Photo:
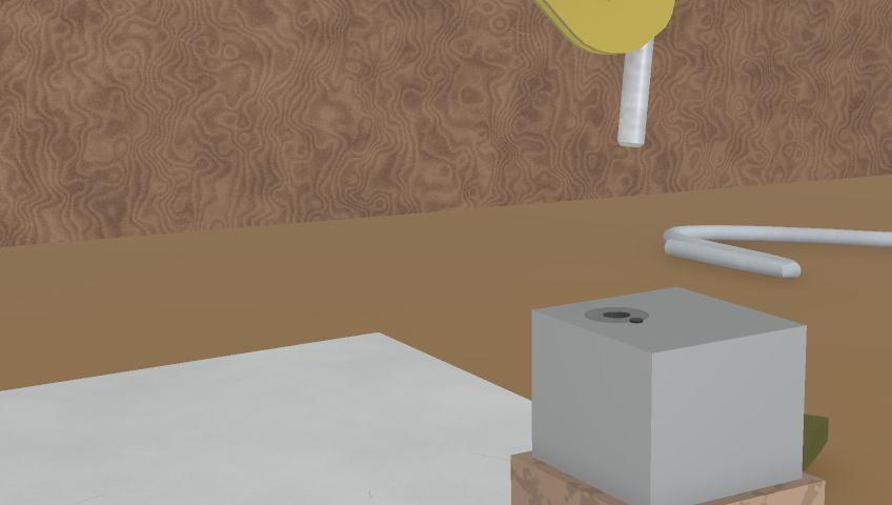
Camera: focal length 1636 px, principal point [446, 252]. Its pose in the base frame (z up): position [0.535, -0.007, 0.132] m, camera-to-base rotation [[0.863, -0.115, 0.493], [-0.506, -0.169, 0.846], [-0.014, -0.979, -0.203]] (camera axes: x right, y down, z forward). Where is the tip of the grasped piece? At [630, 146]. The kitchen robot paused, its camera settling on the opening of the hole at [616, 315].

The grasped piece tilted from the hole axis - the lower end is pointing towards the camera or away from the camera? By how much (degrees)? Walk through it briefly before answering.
Lower end at [630, 146]
10 mm back along its center line: [636, 79]
If it were straight, that would be at [630, 79]
The difference has a component of 0.7 px away from the camera
At about 0.68 px/mm, that's 0.7 / 0.68 = 1.0 mm
Its tail end leans asin(1.0 / 10) = 6° that way, so its lower end points towards the camera
Final answer: 6° towards
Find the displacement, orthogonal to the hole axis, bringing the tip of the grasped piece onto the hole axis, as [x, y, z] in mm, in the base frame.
[-1.5, 1.0, 0.0]
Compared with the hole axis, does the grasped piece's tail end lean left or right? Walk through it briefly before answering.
Lower end at [630, 146]
10 mm back along its center line: [636, 79]
If it were straight, that would be at [630, 79]
The difference has a component of 5.7 px right
At about 6.81 px/mm, that's 5.7 / 6.81 = 0.8 mm
Its tail end leans asin(0.8 / 10) = 5° that way, so its lower end points left
Final answer: right
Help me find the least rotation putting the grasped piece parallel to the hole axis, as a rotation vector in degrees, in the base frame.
[2, -8, 0]
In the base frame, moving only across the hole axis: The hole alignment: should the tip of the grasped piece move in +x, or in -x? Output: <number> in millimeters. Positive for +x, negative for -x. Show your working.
Move right ≈ -1.8 mm, along [0.80, -0.60, 0.00]
Move away from the camera ≈ -0.1 mm, along [0.60, 0.80, 0.00]
x: -1.8 × 0.8 + -0.1 × 0.6 = -1.5 mm
Final answer: -1.5
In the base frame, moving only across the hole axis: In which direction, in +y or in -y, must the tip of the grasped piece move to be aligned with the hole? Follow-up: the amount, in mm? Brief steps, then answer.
Move right ≈ -1.8 mm, along [0.80, -0.60, 0.00]
Move away from the camera ≈ -0.1 mm, along [0.60, 0.80, 0.00]
y: -1.8 × -0.6 + -0.1 × 0.8 = 1.0 mm
Final answer: 1.0 mm +y
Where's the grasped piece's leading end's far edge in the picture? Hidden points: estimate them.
[630, 146]
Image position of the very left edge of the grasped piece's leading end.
[620, 145]
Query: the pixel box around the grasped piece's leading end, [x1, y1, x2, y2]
[620, 145, 639, 147]
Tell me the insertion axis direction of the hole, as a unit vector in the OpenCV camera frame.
[0.01, 0.98, 0.20]
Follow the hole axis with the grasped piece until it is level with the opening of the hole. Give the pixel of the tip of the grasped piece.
[628, 315]
